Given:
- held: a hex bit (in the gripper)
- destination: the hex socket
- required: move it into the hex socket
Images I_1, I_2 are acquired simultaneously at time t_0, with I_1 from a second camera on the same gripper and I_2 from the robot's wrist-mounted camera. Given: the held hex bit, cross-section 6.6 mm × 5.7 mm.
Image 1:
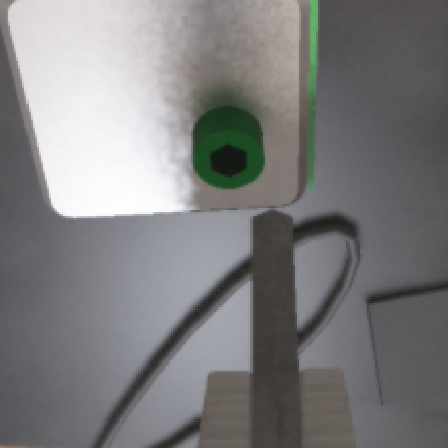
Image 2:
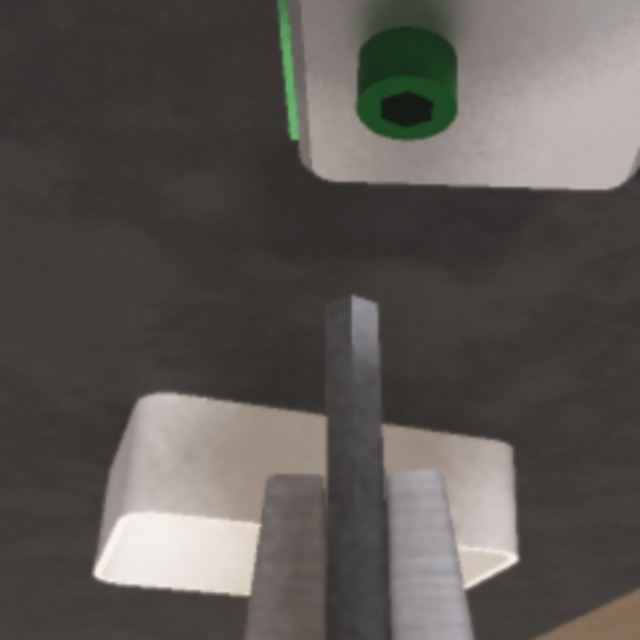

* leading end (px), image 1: (272, 221)
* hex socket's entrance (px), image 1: (228, 160)
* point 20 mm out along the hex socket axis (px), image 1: (232, 238)
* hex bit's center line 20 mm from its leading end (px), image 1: (274, 344)
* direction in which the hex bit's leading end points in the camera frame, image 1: [-0.06, -0.77, 0.64]
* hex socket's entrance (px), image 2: (406, 109)
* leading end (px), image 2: (351, 310)
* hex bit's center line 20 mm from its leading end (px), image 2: (355, 467)
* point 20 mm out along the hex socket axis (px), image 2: (404, 254)
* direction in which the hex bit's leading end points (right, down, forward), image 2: [-0.06, -0.77, 0.64]
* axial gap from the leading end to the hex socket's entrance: 24 mm
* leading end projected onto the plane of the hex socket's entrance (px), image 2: (358, 139)
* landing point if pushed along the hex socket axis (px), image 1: (261, 128)
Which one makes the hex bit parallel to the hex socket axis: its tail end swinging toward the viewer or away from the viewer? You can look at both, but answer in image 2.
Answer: away
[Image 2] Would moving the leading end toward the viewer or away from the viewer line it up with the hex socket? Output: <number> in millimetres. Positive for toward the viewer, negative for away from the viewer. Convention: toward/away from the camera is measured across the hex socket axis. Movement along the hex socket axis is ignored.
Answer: 6
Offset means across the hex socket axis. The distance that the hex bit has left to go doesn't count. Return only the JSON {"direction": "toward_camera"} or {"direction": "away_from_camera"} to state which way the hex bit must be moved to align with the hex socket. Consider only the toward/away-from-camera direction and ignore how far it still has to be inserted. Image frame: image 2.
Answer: {"direction": "toward_camera"}
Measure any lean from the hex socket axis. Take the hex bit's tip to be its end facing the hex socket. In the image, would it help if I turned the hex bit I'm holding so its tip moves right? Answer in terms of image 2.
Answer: Yes
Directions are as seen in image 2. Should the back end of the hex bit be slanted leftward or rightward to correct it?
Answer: It should be slanted leftward.
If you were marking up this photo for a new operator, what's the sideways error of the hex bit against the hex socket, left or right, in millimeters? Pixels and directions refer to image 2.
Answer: Left, 6 mm
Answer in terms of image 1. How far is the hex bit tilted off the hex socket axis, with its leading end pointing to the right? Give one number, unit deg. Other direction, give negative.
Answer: 3
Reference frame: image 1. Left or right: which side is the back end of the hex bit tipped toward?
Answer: Left
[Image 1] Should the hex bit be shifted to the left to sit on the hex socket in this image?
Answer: Yes
